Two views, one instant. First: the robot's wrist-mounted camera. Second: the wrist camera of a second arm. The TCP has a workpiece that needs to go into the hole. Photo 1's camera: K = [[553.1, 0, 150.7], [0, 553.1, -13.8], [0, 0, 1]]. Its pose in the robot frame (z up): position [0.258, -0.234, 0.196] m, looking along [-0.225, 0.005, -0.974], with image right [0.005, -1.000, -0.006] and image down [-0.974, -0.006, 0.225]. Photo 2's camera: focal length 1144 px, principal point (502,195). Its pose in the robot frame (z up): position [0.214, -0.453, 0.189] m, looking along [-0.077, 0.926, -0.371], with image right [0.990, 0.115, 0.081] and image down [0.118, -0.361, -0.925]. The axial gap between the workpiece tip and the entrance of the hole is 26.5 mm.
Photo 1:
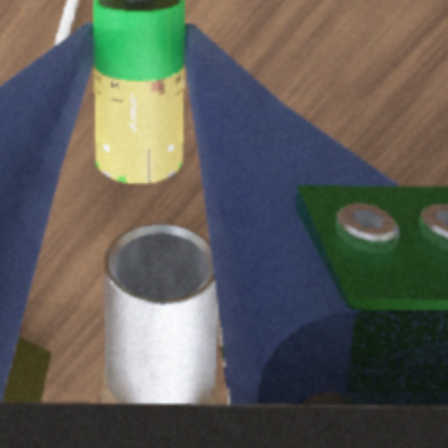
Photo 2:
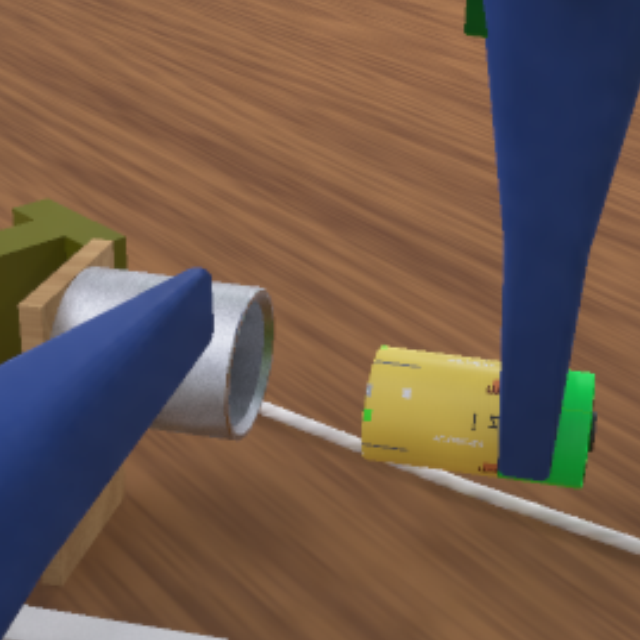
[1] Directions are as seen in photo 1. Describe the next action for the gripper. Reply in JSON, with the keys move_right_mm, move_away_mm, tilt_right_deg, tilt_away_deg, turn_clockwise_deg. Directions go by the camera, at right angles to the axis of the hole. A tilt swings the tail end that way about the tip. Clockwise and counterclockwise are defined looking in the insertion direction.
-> {"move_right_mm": 6.8, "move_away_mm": -10.1, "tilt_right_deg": 0, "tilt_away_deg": 0, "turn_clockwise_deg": 0}
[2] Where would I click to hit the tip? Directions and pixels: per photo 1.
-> (139,159)
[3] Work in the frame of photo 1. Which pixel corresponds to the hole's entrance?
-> (161,258)
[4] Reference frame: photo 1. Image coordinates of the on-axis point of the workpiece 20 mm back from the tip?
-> (139,98)
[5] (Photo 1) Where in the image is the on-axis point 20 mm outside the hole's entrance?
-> (162,198)
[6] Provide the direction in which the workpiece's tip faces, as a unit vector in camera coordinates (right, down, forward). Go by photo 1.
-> [0.00, 0.97, 0.22]
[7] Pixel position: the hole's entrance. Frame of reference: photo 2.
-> (252,363)
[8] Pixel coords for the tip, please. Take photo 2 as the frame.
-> (373,402)
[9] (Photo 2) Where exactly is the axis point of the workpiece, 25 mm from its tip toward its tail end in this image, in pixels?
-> (480,416)
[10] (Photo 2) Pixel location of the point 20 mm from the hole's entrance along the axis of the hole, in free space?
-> (339,375)
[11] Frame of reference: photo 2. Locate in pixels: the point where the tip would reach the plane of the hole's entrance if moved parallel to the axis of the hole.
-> (261,387)
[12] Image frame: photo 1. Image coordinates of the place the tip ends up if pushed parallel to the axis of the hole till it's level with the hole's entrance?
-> (139,236)
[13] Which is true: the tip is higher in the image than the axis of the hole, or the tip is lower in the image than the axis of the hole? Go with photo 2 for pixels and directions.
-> Lower
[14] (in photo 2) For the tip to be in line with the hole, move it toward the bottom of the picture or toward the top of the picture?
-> Up
